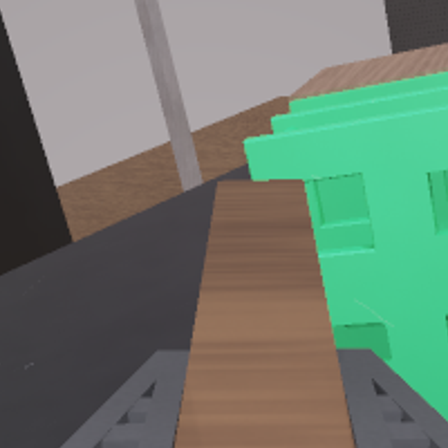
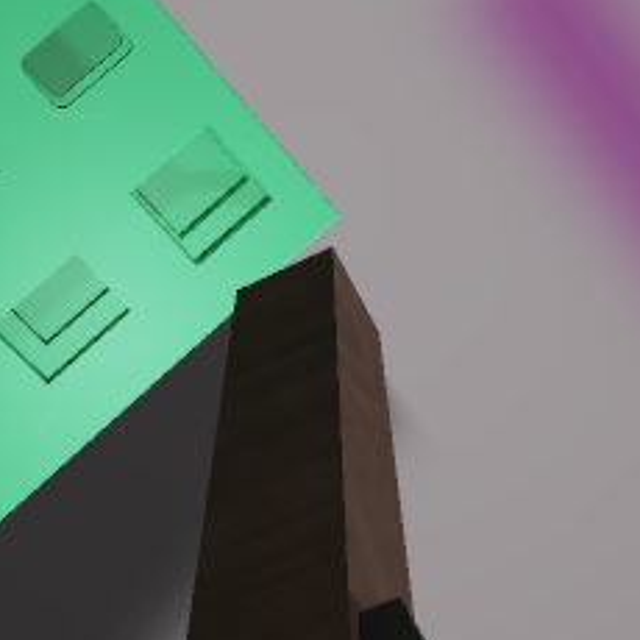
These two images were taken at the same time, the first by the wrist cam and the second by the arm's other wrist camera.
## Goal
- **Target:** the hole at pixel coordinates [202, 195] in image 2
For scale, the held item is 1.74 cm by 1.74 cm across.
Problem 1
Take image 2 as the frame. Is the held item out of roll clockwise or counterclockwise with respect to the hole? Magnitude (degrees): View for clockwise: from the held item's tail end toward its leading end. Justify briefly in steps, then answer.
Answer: Across its leading end, its midline runs from x=261, y=332 to x=356, y=289
Matched to the hole, that would run from x=267, y=340 to x=350, y=281
So it's rolled about 12° clockwise
=> clockwise, 12°
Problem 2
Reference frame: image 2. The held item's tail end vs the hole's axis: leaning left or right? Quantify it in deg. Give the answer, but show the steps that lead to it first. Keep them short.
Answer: Leading end at x=308, y=311
50 mm back along its center line: x=307, y=502
If it were straight, that would be at x=409, y=429
The difference has a component of 96.3 px left
At about 8.03 px/mm, that's 96.3 / 8.03 = 12.0 mm
Its tail end leans asin(12.0 / 50) = 14° that way, so its leading end points right
=> left, 14°
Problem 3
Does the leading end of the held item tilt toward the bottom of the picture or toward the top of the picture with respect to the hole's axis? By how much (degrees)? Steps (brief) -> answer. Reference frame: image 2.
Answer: Leading end at x=308, y=311
50 mm back along its center line: x=307, y=502
If it were straight, that would be at x=409, y=429
The difference has a component of 70.5 px toward the bottom of the picture
At about 7.8 px/mm, that's 70.5 / 7.8 = 9.0 mm
Its tail end leans asin(9.0 / 50) = 10° that way, so its leading end points toward the top of the picture
=> up, 10°
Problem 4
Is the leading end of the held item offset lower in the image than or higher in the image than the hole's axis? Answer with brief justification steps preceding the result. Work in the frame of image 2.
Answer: Leading end at x=308, y=311, hole at x=202, y=195
Gap along the axis ≈ 46.0 mm
Pushed straight in, it lands at x=253, y=247
Its miss has a component of 54.8 px toward the bottom of the picture
Scale that way ≈ 4.85 px/mm
Offset = 54.8 / 4.85 = 11.3 mm
=> lower
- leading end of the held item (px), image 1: x=261, y=221
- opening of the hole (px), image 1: x=329, y=217
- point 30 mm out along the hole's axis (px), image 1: x=299, y=261
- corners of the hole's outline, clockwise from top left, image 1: x=284, y=186, x=360, y=174, x=373, y=249, x=300, y=257
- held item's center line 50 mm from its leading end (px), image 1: x=262, y=316
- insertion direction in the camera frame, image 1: [0.35, -0.44, 0.83]
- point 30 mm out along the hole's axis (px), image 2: x=228, y=226
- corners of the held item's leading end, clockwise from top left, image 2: x=236, y=290, x=332, y=245, x=379, y=332, x=285, y=373
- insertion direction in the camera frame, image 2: [-0.24, -0.18, 0.95]
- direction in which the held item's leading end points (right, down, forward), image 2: [0.00, -0.36, 0.93]
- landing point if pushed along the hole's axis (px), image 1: x=314, y=160
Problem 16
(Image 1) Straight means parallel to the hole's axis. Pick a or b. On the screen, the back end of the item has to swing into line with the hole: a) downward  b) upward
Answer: a
